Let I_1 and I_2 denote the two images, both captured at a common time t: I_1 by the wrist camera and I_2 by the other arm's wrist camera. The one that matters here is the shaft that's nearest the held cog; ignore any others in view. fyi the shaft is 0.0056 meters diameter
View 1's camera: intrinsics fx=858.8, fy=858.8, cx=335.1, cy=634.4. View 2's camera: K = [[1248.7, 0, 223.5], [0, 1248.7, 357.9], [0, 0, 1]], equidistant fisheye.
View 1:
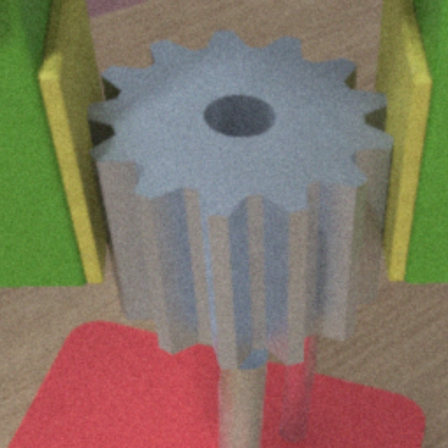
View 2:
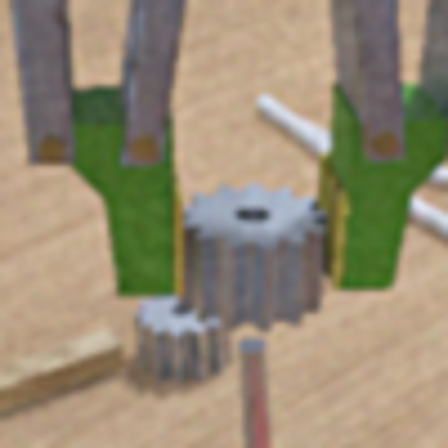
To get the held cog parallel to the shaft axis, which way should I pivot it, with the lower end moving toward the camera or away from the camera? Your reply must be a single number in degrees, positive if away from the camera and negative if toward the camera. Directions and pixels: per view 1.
-1
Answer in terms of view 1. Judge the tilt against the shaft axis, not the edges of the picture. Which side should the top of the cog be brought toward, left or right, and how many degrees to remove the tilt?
Right, 4°
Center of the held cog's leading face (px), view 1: (246, 274)
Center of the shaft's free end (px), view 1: (243, 352)
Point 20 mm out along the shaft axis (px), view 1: (251, 191)
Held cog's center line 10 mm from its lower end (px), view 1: (242, 184)
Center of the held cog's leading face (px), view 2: (250, 295)
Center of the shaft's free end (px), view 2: (252, 344)
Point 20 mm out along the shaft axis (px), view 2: (247, 250)
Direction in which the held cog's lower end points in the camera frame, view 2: [-0.02, 0.85, 0.52]
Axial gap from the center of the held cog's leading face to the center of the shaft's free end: 10.7 mm
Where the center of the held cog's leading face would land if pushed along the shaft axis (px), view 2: (252, 344)
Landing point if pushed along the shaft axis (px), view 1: (243, 352)
